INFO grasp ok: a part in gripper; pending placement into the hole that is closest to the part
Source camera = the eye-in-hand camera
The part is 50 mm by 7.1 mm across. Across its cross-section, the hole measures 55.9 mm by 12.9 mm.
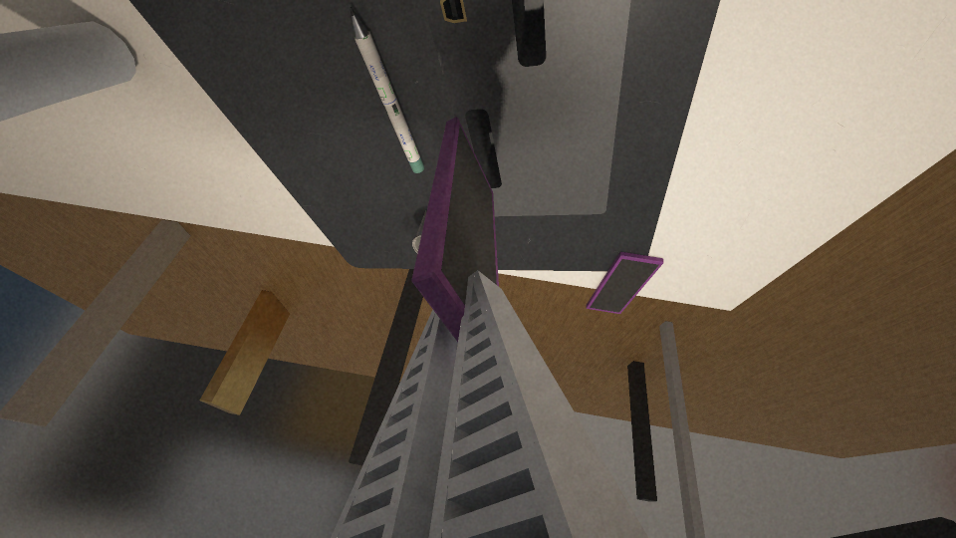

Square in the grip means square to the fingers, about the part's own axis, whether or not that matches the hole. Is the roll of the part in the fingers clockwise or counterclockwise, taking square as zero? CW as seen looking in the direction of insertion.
Clockwise

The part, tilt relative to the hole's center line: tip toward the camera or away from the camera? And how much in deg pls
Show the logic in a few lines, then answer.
If it were straight, the part would be seen about 40° from end-on
It's seen about 22° from end-on
Its back end leans 40 - 22 = 18° toward the camera, so its tip points away from the camera
So: Away, 18 degrees

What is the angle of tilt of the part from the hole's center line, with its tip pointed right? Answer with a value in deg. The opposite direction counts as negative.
-5

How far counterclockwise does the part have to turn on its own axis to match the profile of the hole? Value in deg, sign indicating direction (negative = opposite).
-14

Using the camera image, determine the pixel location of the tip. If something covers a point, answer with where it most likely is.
(471, 159)

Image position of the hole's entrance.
(485, 152)

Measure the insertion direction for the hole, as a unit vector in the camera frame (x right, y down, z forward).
[0.15, -0.82, 0.55]

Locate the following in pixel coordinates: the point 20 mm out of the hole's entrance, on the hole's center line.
(479, 175)

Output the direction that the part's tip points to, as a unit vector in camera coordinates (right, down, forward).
[0.00, -0.63, 0.77]

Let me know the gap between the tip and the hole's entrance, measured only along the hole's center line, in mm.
7.9 mm

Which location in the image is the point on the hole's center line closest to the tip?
(483, 161)

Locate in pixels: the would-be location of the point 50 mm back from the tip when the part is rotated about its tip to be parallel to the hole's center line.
(454, 224)

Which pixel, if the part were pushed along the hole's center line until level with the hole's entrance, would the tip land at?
(473, 150)

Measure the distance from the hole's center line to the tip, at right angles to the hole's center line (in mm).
7.0 mm
